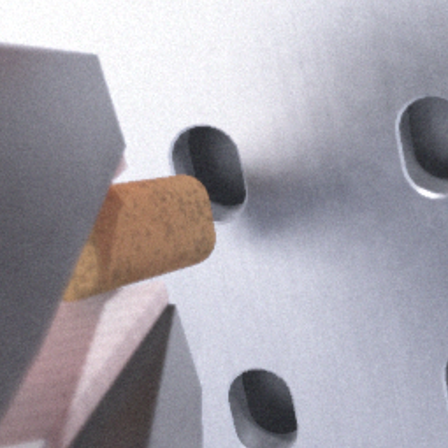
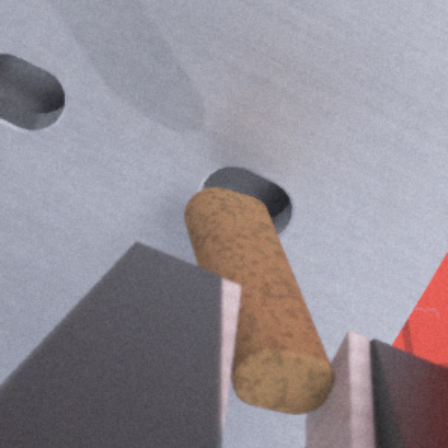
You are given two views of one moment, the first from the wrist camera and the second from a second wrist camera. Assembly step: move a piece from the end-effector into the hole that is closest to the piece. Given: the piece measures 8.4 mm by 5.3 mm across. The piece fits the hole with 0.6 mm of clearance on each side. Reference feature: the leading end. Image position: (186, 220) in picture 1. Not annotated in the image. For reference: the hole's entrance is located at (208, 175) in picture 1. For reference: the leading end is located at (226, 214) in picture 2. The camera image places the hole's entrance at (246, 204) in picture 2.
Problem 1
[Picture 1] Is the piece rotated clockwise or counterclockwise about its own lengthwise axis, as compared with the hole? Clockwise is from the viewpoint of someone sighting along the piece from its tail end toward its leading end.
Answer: Counterclockwise
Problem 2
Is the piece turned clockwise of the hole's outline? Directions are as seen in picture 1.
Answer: No.
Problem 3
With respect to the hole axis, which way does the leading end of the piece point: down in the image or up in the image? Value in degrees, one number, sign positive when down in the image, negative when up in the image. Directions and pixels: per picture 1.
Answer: 15
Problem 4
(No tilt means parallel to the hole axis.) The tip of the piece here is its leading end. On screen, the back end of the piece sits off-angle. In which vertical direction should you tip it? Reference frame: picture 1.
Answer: Down
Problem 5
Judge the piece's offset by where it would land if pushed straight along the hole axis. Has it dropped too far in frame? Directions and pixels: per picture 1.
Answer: Yes
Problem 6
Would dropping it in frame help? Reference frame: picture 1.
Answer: No
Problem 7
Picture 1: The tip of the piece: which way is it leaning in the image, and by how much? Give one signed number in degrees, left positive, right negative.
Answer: -2°
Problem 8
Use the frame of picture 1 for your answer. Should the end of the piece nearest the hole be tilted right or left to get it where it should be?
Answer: left
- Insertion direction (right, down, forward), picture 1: [0.06, -0.28, 0.96]
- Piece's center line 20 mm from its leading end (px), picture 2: (271, 344)
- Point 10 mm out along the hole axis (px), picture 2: (243, 250)
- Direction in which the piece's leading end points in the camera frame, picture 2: [-0.26, -0.31, 0.91]
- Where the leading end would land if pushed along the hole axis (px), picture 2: (228, 188)
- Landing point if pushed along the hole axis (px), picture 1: (206, 199)
